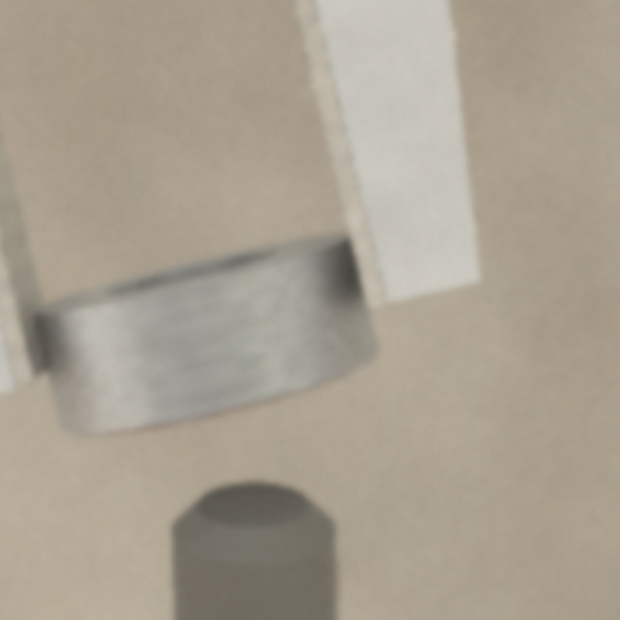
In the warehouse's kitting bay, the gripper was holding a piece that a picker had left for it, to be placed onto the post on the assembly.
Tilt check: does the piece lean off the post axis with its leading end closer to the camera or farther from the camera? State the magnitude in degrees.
closer, 13°
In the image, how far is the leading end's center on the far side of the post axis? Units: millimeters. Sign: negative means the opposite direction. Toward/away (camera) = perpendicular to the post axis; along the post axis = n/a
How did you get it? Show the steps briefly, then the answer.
Leading end at (220, 392), post at (253, 504)
Gap along the axis ≈ 4.9 mm
Pushed straight on, it lands at (222, 476)
Its miss has a component of 28.9 px farther from the camera
Scale that way ≈ 7.21 px/mm
Offset = 28.9 / 7.21 = 4.0 mm
Answer: 4.0
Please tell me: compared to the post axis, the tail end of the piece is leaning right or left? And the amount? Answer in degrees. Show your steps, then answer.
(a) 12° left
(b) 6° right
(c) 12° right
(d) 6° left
Leading end at (220, 392)
10 mm back along its center line: (178, 218)
If it were straight, that would be at (216, 219)
The difference has a component of 38.6 px left
At about 18.17 px/mm, that's 38.6 / 18.17 = 2.1 mm
Its tail end leans asin(2.1 / 10) = 12° that way, so its leading end points right
Answer: a
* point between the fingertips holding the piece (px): (205, 335)
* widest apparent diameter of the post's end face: 113 px
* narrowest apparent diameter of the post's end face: 45 px
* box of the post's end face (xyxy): [196, 482, 309, 527]
